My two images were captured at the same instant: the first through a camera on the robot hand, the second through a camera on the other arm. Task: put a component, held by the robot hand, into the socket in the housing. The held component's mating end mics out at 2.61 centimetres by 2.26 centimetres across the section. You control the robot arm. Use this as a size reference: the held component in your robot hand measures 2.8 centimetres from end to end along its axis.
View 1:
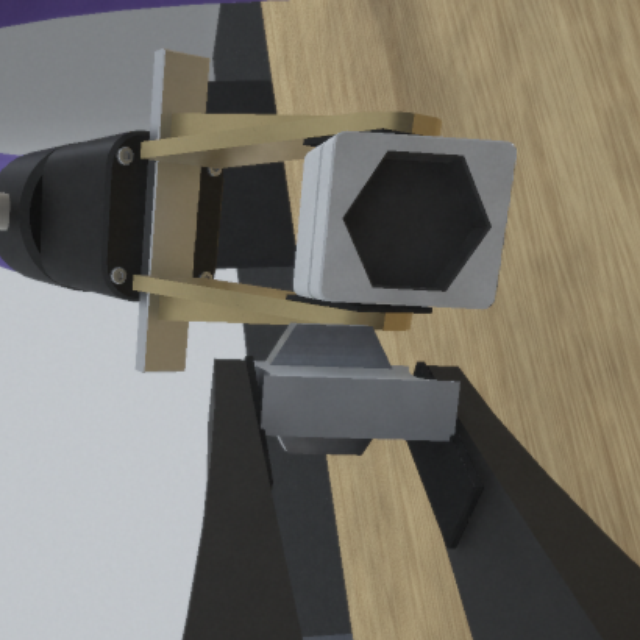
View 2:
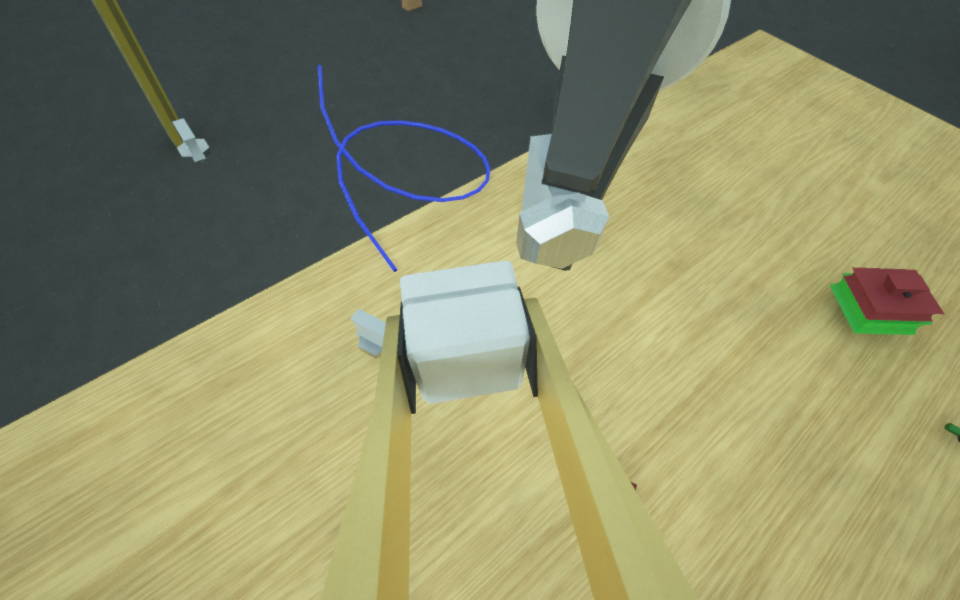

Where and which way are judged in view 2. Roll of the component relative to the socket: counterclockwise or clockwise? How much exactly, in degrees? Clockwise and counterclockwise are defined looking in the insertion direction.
1° counterclockwise

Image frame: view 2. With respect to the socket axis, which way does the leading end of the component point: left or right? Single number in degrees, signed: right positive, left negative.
1

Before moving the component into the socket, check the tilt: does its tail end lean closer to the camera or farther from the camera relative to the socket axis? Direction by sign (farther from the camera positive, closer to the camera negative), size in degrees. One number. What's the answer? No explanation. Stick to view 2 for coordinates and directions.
-2

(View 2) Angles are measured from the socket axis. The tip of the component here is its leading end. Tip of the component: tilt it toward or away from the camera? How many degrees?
Toward, 2°

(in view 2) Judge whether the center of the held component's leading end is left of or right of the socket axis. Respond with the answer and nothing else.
Right

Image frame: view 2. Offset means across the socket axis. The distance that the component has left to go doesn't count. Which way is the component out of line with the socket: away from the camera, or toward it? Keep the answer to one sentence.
It is out of line toward the camera.

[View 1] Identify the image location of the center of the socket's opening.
[417, 222]

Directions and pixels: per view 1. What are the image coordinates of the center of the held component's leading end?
[317, 383]

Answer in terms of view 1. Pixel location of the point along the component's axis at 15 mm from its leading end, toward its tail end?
[338, 395]

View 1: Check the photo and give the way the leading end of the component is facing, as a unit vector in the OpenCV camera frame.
[-0.02, -0.18, 0.98]

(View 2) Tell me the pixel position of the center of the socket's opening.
[459, 300]

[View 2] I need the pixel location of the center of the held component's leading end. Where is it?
[567, 249]

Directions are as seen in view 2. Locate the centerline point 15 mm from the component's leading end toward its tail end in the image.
[552, 206]

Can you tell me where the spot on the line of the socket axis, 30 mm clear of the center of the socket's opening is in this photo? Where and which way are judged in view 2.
[445, 220]

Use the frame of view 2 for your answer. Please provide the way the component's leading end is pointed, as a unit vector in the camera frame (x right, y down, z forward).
[0.19, 0.85, -0.49]

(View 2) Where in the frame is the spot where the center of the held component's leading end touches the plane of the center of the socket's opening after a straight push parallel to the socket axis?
[568, 252]

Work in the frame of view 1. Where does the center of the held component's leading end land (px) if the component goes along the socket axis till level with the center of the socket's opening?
[316, 382]
